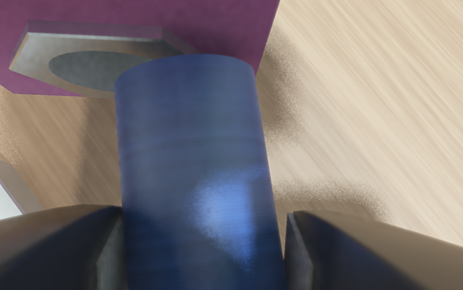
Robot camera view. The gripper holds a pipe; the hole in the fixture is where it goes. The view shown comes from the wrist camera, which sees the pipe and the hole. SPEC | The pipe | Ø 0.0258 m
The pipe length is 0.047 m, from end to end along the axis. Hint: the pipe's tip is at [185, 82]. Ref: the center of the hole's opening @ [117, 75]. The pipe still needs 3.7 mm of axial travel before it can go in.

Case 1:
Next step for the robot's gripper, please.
Tilt the pipe's back end 9° left and 4° away from the camera, pivoting on its leading end. Shift the pipe 13 mm left and 10 mm away from the camera. Then guide it straight in.
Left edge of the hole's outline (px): [49, 69]
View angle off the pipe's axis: 70°
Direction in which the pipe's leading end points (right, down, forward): [-0.13, -0.95, 0.27]
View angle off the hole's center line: 72°
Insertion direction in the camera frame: [0.03, -0.97, 0.24]
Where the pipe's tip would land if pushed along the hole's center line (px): [186, 64]
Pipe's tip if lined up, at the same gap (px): [115, 92]
